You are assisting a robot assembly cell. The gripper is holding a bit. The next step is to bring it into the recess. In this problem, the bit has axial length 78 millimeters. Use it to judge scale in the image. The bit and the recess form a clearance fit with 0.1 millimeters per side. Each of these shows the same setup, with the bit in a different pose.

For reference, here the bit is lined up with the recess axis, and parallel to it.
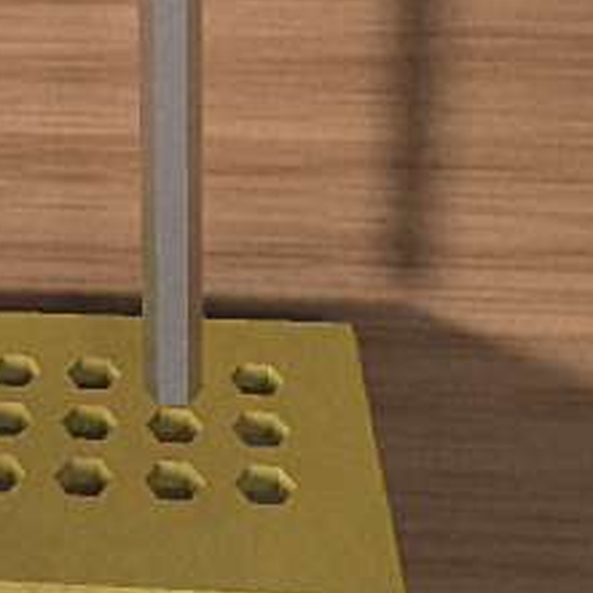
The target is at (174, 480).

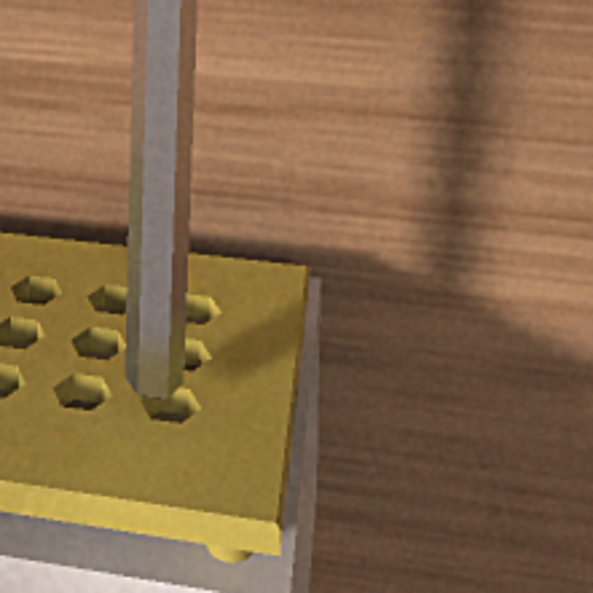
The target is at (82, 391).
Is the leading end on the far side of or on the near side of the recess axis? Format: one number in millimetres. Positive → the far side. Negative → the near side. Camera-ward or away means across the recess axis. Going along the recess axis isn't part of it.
-2

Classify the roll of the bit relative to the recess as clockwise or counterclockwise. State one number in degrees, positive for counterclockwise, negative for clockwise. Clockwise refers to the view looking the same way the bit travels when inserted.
6

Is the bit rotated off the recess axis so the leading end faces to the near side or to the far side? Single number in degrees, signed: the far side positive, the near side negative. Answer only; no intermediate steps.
2
